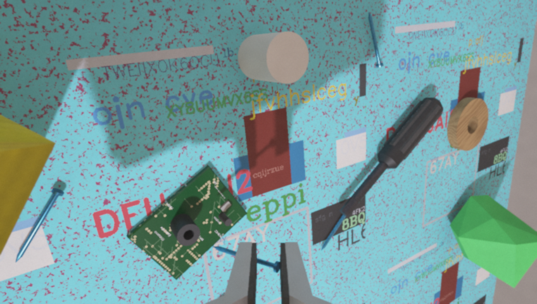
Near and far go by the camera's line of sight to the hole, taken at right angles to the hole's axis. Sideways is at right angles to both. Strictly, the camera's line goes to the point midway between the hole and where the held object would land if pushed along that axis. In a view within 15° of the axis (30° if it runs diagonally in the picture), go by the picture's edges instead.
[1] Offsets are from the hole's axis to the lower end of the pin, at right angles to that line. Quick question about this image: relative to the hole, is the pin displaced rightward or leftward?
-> It's displaced rightward.
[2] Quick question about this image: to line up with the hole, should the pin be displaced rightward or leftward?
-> It should be displaced leftward.
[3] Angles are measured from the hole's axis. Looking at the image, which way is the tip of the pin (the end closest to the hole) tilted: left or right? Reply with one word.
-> left
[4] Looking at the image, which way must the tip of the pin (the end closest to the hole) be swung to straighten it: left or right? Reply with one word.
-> right
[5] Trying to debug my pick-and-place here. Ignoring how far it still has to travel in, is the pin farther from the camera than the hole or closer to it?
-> Farther
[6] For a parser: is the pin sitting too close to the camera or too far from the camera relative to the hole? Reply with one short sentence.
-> It is too far from the camera.
